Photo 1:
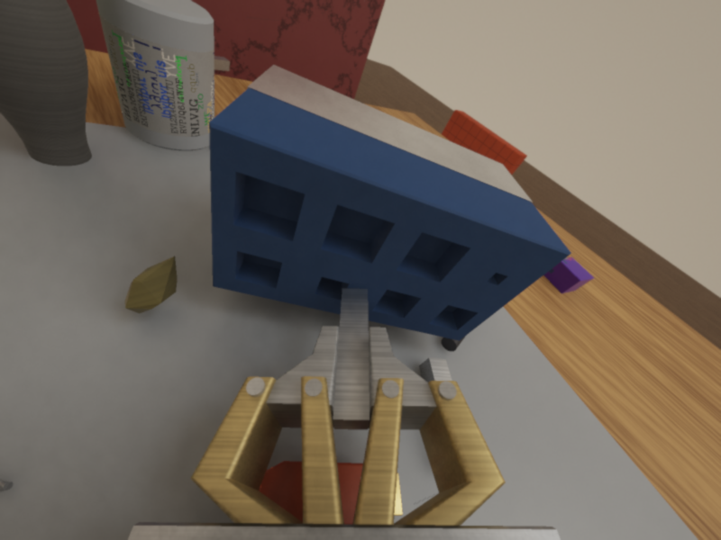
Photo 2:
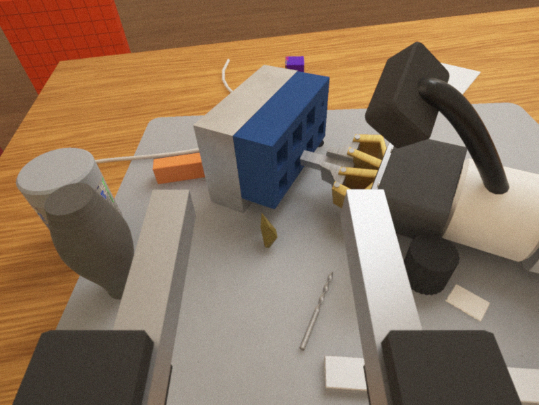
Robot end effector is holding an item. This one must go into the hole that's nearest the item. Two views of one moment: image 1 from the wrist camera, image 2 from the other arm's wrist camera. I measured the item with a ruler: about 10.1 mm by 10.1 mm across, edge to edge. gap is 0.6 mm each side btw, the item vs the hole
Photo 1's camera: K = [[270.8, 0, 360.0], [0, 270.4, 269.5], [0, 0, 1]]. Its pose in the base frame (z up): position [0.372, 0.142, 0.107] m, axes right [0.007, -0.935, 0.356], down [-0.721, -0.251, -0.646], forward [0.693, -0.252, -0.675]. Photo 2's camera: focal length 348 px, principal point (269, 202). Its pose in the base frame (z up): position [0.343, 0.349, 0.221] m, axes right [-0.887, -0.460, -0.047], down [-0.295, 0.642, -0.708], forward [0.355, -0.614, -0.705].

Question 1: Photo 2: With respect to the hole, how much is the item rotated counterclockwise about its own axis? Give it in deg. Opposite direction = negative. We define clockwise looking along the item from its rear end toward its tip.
+19.0
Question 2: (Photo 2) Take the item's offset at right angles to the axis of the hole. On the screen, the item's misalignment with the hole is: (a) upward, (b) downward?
(a) upward
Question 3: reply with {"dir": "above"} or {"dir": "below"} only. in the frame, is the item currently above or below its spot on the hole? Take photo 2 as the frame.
{"dir": "above"}
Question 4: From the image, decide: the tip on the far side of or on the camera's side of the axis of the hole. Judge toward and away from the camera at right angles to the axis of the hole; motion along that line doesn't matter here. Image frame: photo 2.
Far side
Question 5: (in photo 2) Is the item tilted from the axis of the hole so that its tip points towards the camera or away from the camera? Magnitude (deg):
0.0 degrees
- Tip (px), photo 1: (354, 296)
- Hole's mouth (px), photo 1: (331, 288)
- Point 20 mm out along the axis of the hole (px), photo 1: (327, 332)
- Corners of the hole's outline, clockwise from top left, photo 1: (321, 276), (349, 283), (340, 300), (314, 293)
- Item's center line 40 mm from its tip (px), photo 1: (351, 398)
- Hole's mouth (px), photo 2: (297, 163)
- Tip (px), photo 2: (302, 157)
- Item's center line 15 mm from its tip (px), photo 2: (318, 161)
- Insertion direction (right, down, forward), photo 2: [-0.89, -0.30, 0.36]
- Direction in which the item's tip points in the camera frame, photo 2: [-0.89, -0.30, 0.36]
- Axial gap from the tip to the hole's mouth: 1.0 mm
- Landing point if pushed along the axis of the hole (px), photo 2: (301, 157)
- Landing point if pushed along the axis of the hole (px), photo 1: (354, 294)
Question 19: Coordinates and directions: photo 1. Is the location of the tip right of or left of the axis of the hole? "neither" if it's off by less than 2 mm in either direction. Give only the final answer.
Right
